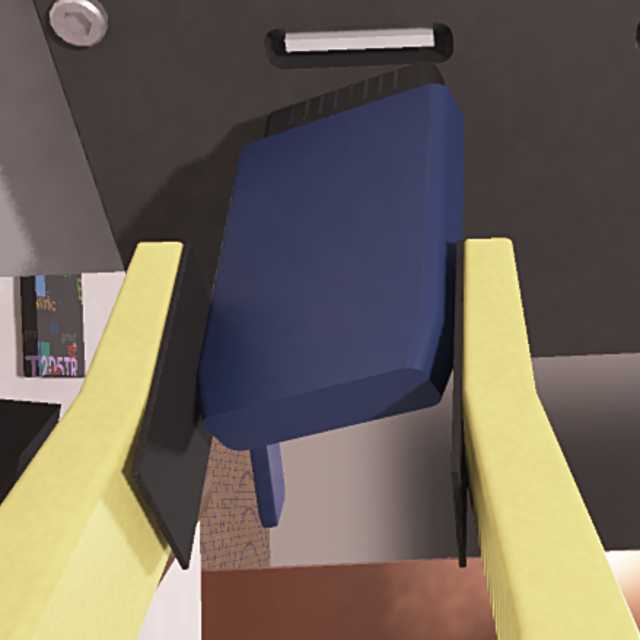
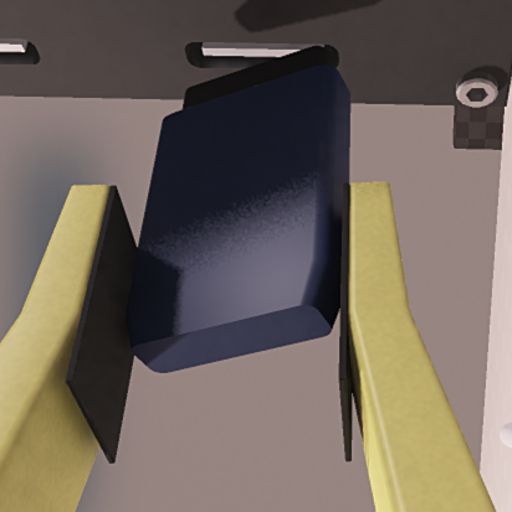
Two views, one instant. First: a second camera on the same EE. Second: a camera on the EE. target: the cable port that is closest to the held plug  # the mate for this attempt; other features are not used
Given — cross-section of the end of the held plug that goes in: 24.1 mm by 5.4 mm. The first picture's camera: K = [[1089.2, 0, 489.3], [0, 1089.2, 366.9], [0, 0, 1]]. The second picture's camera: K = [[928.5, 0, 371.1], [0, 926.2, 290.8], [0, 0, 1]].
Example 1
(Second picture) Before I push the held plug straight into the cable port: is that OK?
No. Tilt the held plug's back end 7° away from the viewer, pivoting on its tip. Turn it 21° clockwise, as seen from its back end. Shift the held plug 3 mm away from the viewer. Then guide it straight in.
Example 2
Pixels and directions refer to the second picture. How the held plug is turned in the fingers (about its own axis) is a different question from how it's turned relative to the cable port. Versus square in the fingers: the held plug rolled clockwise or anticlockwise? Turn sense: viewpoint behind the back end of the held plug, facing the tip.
Anticlockwise
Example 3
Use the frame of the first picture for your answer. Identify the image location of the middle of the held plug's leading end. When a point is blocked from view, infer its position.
[354, 101]
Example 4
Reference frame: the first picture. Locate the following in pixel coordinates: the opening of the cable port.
[359, 46]
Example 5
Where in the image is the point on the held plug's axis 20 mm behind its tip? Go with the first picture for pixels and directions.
[342, 213]
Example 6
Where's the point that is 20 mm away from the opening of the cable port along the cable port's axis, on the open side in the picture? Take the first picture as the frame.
[353, 133]
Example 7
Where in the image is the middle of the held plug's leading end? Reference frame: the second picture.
[258, 78]
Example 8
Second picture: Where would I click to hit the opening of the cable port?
[262, 56]
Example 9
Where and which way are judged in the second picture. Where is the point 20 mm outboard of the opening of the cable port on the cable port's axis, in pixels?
[248, 155]
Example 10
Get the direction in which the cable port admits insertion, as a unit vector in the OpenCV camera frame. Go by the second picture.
[0.04, -0.86, 0.50]
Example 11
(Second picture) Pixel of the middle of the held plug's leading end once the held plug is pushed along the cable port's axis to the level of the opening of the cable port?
[263, 41]
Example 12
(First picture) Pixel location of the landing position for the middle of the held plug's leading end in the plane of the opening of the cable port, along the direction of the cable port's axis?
[357, 69]
